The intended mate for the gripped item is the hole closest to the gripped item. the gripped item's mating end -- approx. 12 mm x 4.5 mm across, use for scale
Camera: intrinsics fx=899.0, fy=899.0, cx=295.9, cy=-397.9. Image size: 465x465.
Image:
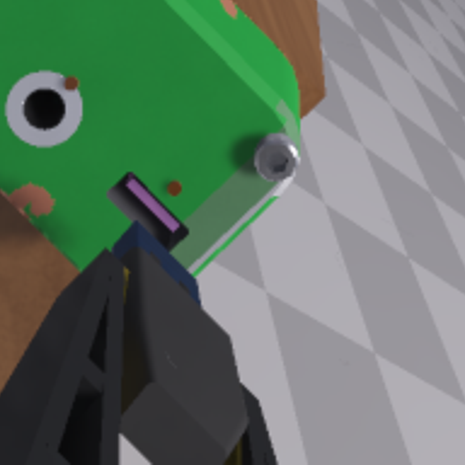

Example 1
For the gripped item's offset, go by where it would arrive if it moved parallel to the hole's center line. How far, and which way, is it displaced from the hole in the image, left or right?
2 mm right
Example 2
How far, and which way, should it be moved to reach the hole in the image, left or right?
2 mm left
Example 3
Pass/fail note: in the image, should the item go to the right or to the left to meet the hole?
To the left
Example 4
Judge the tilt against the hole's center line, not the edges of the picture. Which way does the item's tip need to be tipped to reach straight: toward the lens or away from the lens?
Toward the lens, by 12°.
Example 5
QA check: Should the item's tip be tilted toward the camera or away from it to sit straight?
The tip should be tilted 12° toward the camera.
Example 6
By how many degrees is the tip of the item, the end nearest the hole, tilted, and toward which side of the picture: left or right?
9° to the left
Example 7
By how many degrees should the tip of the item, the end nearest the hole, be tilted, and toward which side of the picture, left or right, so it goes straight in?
9° to the right
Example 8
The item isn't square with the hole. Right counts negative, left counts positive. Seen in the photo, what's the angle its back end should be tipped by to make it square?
9°
